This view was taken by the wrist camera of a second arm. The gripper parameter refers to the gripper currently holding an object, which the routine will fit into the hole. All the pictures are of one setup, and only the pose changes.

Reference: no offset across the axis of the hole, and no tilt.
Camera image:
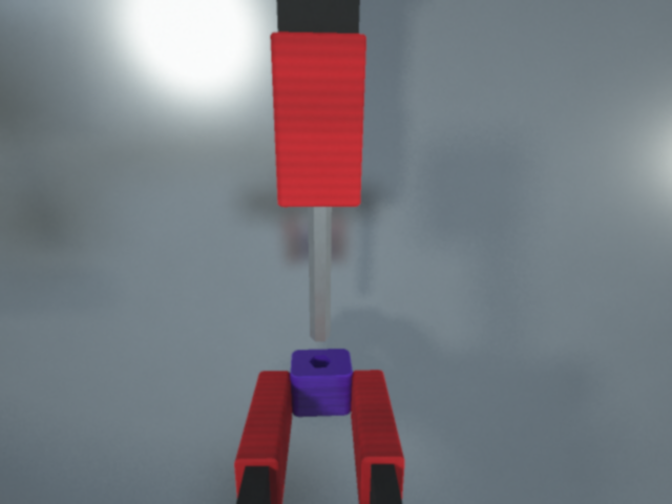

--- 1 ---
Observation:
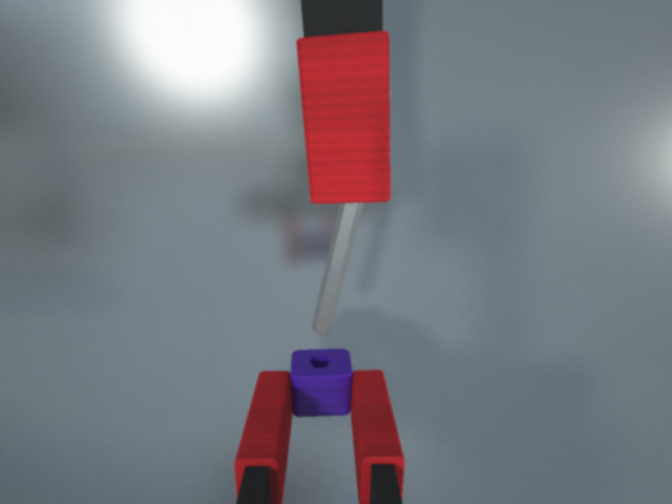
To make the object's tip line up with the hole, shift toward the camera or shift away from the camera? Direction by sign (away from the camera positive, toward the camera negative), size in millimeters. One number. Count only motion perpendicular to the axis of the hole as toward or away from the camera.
-1.9
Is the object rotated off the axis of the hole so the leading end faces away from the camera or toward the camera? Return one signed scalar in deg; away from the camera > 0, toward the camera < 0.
-1
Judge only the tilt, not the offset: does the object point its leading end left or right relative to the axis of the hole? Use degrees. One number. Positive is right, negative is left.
-12
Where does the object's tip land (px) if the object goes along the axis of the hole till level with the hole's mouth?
[320, 357]
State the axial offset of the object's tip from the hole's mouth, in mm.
10.5 mm

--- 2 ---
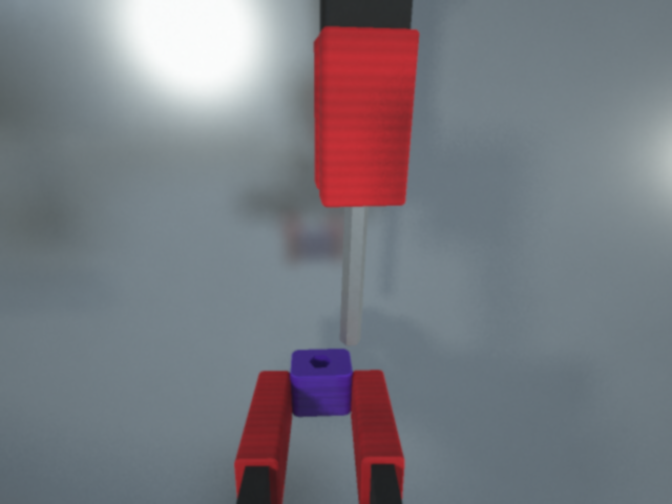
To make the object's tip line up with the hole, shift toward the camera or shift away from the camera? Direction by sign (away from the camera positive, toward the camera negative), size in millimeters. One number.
2.9
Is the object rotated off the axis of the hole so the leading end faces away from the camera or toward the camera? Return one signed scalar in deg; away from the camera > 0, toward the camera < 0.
-1
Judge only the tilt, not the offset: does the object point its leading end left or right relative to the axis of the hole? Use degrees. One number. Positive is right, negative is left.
-1
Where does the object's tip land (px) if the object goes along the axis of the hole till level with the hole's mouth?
[349, 367]
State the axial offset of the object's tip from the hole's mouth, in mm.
10.0 mm

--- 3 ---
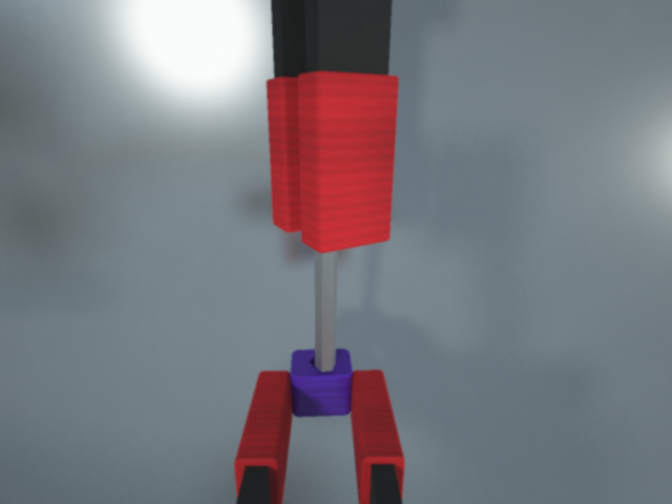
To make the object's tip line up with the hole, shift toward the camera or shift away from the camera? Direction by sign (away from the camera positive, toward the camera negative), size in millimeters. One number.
3.7
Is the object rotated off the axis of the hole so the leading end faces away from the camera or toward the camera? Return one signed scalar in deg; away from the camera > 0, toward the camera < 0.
3
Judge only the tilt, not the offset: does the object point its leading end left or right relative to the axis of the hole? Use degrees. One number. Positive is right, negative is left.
0
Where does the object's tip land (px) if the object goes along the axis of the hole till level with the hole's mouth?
[325, 368]
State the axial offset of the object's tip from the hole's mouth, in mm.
1.1 mm

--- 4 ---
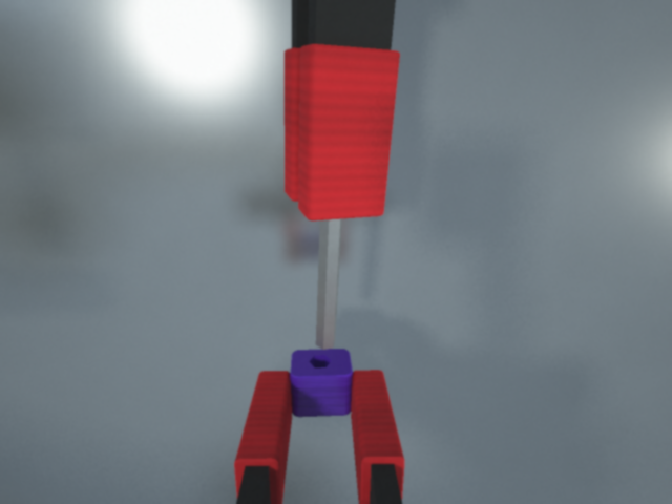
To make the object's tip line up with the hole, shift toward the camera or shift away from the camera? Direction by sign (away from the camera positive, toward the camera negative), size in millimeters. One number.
0.5
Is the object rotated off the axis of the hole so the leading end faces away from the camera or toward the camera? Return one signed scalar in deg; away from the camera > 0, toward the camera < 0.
1
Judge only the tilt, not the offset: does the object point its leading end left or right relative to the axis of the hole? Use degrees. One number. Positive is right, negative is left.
-2
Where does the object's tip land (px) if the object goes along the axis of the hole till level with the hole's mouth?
[325, 362]
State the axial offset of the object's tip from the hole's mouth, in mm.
6.9 mm

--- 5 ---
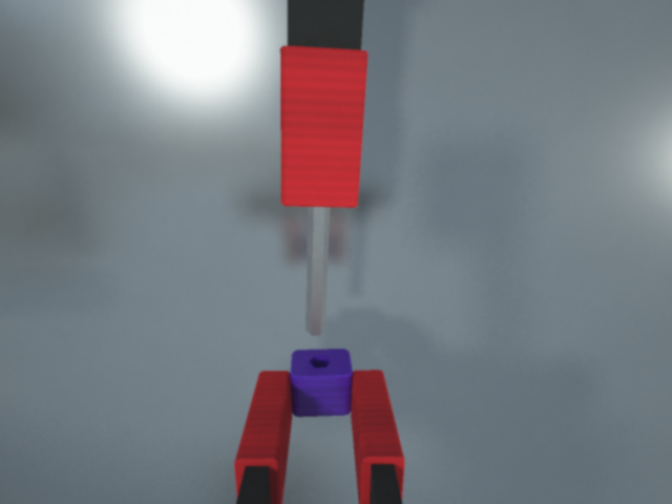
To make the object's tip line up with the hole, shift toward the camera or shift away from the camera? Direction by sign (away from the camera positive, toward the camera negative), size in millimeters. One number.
-6.6
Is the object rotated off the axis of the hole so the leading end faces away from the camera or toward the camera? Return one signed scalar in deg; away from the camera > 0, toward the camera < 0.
-1
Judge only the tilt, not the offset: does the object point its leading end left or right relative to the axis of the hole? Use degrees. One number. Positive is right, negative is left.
-2
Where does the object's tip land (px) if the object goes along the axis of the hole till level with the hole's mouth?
[315, 348]
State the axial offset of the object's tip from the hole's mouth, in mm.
7.0 mm

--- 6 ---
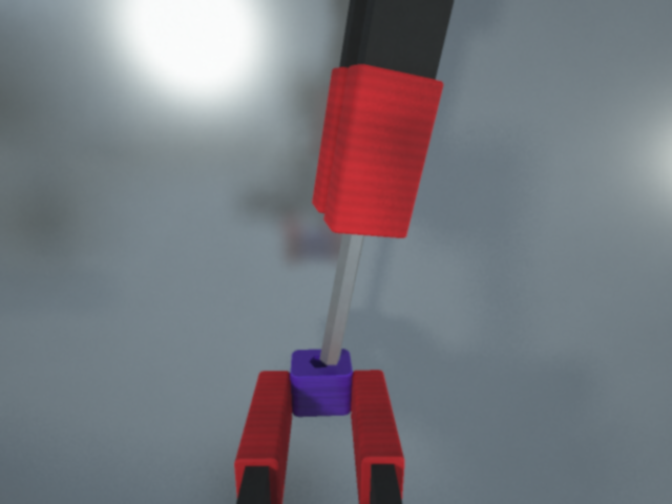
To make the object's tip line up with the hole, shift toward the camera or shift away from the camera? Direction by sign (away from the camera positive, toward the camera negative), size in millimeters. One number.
3.2
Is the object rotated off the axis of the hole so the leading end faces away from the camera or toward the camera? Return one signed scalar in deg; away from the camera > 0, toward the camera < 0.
-2
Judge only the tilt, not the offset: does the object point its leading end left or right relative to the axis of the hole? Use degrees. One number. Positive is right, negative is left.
-9
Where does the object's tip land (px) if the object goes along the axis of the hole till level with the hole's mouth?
[329, 367]
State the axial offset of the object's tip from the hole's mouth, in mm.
3.0 mm
